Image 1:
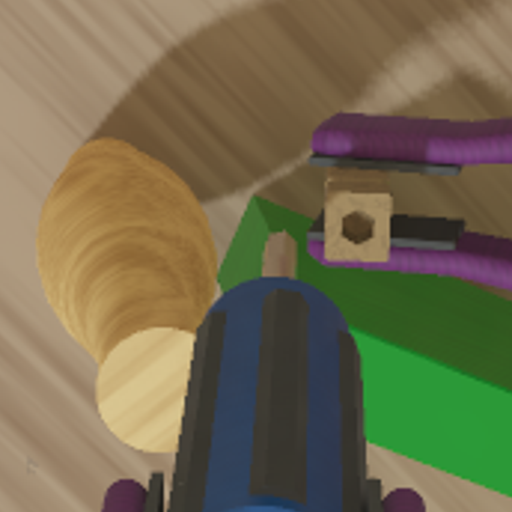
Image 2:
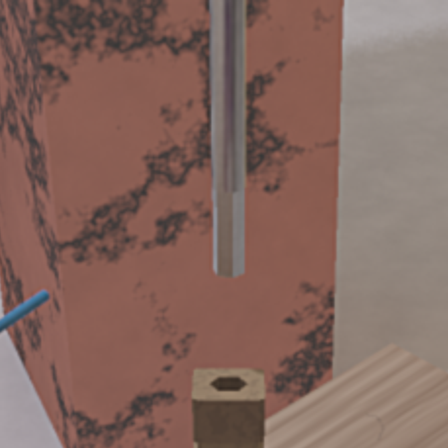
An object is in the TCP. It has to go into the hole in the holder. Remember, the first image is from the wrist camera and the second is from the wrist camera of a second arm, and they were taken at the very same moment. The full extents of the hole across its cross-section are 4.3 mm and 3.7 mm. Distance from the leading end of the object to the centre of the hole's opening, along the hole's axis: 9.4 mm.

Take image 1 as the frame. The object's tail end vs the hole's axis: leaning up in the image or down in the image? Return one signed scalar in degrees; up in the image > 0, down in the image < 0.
0

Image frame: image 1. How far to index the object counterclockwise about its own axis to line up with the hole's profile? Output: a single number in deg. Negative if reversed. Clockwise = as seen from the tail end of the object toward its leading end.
16

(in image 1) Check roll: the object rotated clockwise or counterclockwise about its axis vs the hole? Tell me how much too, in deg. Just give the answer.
16° clockwise

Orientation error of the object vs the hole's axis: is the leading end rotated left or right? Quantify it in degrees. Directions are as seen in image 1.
0°
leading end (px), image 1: (280, 245)
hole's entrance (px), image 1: (357, 227)
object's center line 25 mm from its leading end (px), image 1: (276, 310)
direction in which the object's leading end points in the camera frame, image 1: [-0.01, -0.41, 0.91]
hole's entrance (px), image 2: (228, 383)
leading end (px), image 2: (229, 272)
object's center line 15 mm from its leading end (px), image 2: (228, 141)
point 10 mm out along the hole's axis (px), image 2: (228, 300)
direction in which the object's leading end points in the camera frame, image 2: [0.00, 0.85, 0.53]
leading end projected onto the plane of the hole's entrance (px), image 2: (229, 348)
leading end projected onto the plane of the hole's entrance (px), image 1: (281, 224)
